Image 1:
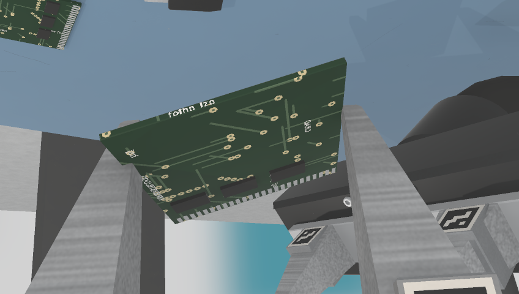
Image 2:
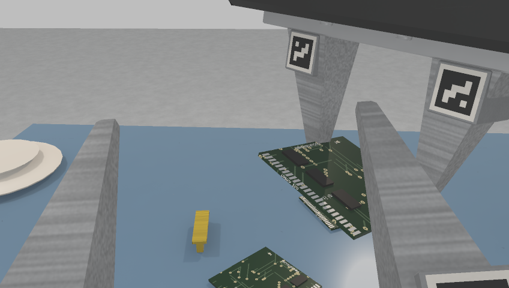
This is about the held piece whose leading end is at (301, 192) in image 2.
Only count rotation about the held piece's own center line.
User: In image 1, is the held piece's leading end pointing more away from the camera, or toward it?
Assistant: away
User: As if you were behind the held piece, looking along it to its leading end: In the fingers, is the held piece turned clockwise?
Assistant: no
